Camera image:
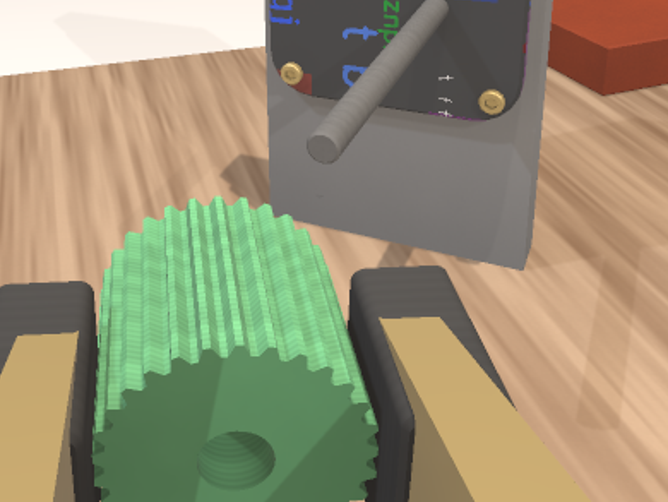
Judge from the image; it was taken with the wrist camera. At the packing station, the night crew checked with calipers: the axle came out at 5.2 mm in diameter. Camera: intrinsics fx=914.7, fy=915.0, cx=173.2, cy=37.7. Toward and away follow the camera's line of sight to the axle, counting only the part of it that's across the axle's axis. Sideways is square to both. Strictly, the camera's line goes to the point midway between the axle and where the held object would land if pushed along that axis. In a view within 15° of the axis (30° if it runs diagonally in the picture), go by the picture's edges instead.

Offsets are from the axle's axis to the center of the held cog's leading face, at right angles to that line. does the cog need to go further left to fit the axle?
yes
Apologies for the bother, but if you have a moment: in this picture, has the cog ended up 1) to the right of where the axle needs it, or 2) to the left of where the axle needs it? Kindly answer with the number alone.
1
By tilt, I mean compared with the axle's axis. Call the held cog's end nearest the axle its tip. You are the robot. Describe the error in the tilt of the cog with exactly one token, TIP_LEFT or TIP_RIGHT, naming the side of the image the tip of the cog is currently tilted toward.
TIP_LEFT
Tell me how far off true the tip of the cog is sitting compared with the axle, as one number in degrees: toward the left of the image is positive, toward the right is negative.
26°
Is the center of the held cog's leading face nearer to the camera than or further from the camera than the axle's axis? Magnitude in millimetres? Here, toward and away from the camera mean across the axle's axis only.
Nearer, 4 mm
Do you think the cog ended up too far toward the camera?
Yes
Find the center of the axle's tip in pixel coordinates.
[322, 148]
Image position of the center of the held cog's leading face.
[215, 294]
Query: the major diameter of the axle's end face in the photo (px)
31 px
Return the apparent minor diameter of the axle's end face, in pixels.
25 px
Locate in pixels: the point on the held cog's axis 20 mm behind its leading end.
[234, 447]
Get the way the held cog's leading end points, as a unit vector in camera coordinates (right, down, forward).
[-0.03, -0.38, 0.93]
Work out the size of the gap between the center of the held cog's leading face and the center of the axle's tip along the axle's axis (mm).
41 mm
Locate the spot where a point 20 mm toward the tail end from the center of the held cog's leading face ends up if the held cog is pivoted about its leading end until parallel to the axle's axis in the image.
[113, 424]
